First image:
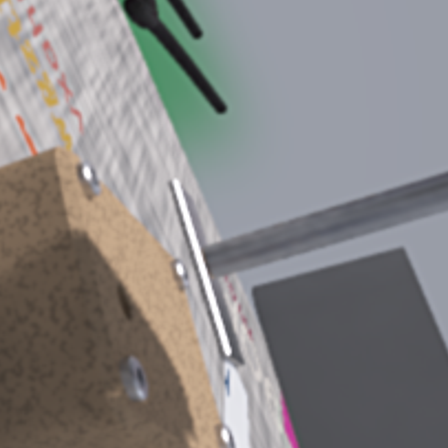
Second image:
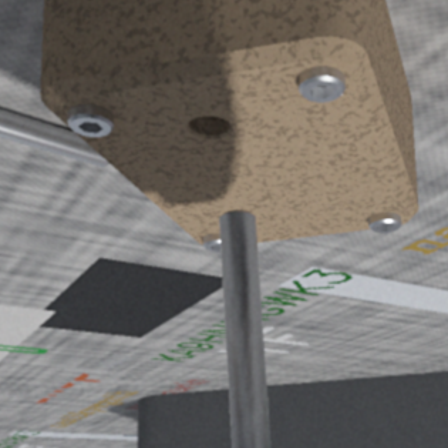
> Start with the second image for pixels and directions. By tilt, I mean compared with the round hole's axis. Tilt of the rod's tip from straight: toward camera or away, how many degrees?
Toward, 1.5°
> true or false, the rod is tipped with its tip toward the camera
true
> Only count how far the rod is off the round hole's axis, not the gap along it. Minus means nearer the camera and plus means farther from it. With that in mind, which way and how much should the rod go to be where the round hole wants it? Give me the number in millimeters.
-0.6 mm
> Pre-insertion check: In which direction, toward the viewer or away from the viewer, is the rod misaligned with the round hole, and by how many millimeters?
Away from the viewer, 0.6 mm
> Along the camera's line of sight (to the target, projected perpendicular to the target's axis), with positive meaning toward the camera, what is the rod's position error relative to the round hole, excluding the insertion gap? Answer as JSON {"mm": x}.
{"mm": -0.6}
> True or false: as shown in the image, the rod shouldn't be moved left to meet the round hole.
False
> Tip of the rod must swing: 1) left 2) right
2
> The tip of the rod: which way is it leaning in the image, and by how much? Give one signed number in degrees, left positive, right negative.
2.6°
